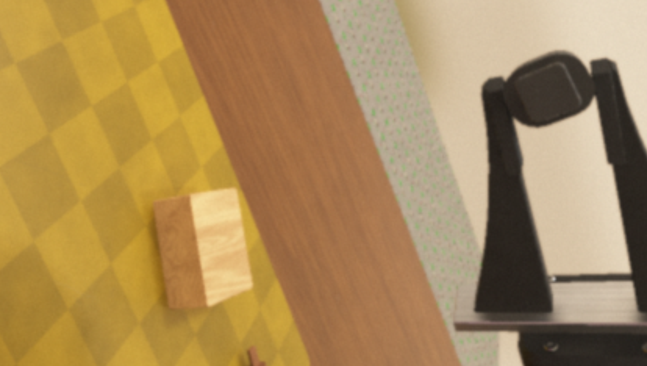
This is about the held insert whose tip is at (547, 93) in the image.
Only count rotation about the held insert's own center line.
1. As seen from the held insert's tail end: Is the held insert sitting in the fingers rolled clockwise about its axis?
Yes
